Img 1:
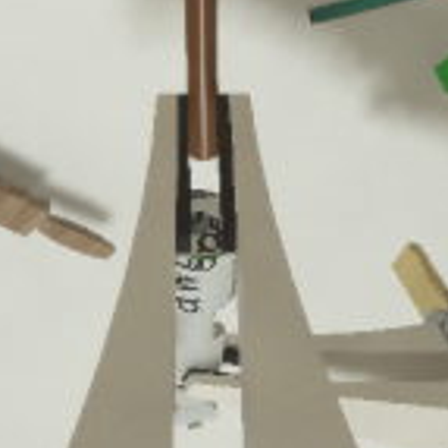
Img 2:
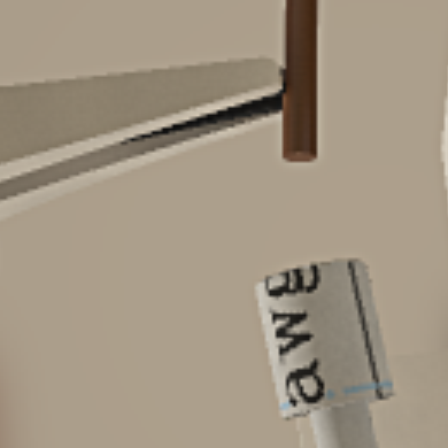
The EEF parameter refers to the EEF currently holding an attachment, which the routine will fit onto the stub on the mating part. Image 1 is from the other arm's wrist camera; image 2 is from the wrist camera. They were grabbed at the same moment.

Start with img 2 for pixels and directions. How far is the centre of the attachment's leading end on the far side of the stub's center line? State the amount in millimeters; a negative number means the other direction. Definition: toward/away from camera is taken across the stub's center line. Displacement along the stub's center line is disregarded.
0.8

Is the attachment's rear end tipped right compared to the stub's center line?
yes

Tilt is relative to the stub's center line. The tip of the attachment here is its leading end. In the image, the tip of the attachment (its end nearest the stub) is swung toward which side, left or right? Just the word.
left
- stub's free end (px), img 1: (203, 151)
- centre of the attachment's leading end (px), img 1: (198, 223)
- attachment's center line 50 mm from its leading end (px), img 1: (193, 347)
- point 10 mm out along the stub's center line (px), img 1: (204, 194)
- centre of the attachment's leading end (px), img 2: (310, 275)
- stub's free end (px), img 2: (299, 157)
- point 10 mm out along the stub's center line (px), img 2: (298, 220)
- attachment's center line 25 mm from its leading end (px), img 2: (345, 436)
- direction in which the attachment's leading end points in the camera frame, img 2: [-0.21, -0.96, 0.17]
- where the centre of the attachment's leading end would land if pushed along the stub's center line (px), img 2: (311, 158)
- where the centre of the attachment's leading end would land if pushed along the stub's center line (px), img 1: (196, 146)

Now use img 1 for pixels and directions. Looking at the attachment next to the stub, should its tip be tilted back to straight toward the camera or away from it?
Its tip should be tilted back away from the camera.

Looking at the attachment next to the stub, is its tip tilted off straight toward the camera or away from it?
Its tip is tilted off toward the camera.
